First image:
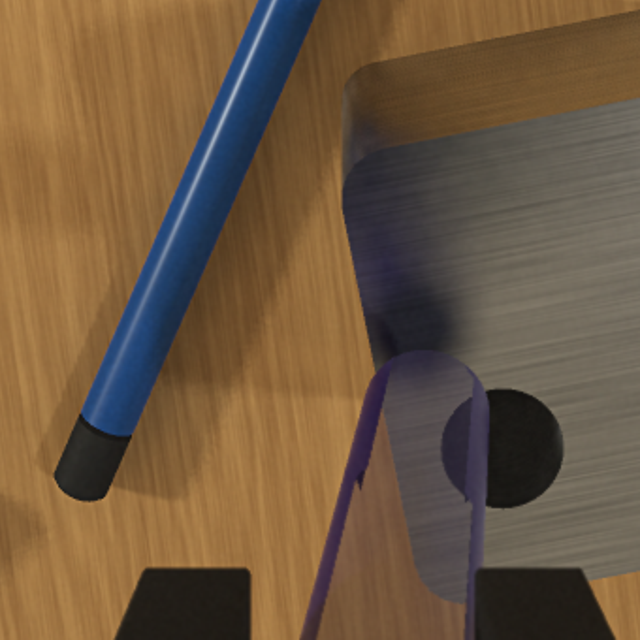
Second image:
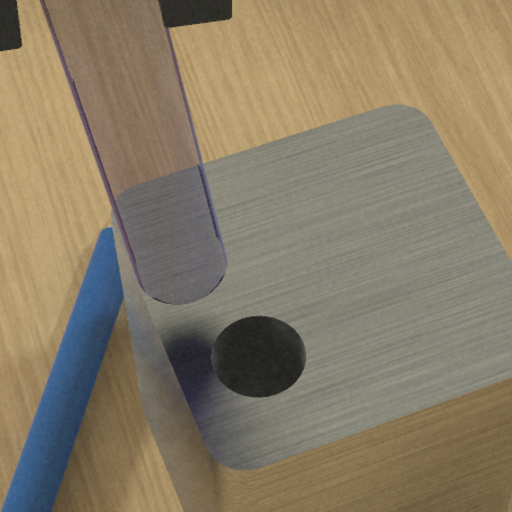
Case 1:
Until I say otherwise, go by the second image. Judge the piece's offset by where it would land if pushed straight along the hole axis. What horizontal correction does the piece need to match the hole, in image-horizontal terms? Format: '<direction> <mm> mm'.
right 10.8 mm
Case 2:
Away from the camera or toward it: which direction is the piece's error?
Away from the camera.
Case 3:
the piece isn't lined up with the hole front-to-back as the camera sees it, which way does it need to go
forward, toward the camera
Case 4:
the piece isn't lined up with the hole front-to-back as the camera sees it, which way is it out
back, away from the camera
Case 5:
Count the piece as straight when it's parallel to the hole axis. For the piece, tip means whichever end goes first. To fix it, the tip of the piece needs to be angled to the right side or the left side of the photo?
It needs to be angled to the left side.
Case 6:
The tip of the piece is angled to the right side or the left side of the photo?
It is angled to the right side.
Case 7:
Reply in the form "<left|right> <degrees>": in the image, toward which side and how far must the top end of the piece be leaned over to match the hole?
right 6
